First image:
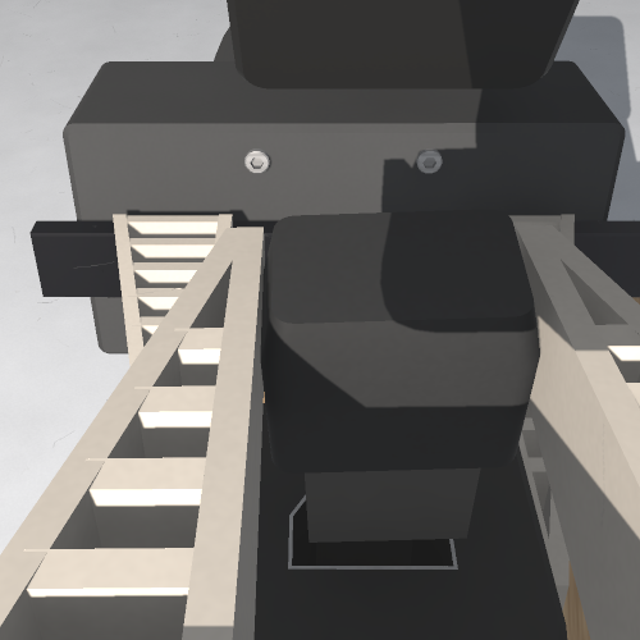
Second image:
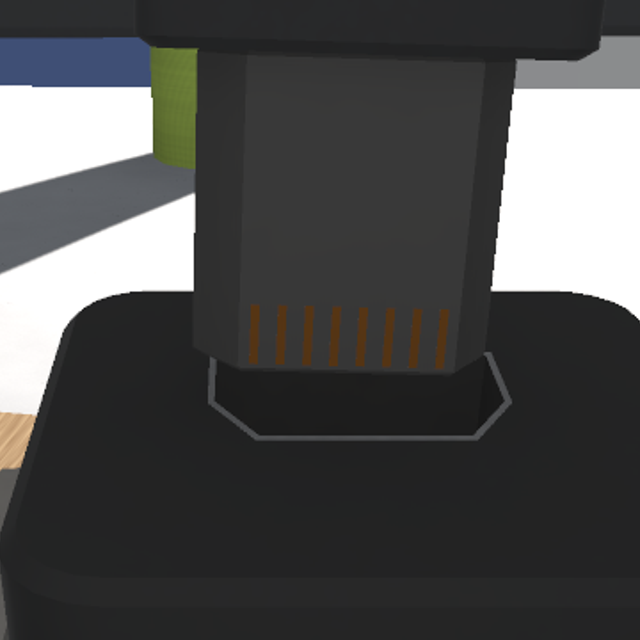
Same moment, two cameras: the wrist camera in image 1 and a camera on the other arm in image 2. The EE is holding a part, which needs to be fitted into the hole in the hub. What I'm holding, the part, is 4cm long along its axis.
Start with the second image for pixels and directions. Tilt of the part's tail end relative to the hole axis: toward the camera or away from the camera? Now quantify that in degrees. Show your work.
If it were straight, the part would be seen about 66° from end-on
It's seen about 76° from end-on
Its tail end leans 76 - 66 = 10° away from the camera, so its leading end points toward the camera
So: away, 10 degrees

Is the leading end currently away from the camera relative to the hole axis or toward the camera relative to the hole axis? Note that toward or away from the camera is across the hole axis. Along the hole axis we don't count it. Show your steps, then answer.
The second image: leading end at (337, 349), hole at (358, 393)
The first image: leading end at (384, 498), hole at (370, 524)
Let g be the gap along the axis, d the offset away from the second image's camera, and s the offset to the right in the second image
s ≈ -1.5 mm
In the second image it looks 2.7 mm out along the axis: 0.9 g + 0.44 d = 2.7
In the first image it looks 3.2 mm out along the axis: 0.62 g - 0.78 d = 3.2
Solving: g = 3.6 mm, d = -1.2 mm
So: toward
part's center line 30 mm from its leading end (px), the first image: (393, 334)
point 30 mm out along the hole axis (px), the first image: (381, 333)
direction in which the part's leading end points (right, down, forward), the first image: [0.03, 0.70, 0.71]
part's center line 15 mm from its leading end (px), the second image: (352, 98)
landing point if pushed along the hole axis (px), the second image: (334, 400)
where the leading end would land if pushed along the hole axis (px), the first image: (382, 517)

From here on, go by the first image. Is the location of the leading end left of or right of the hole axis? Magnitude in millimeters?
right, 1.5 mm

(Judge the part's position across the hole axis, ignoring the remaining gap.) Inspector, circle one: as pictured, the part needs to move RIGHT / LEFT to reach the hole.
Left

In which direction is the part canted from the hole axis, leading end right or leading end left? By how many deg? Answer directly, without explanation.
right, 1 degree

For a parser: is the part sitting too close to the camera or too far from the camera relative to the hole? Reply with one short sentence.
It is too far from the camera.

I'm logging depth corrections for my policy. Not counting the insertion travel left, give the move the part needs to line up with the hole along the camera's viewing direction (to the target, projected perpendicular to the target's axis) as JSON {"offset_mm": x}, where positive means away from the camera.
{"offset_mm": -1.2}
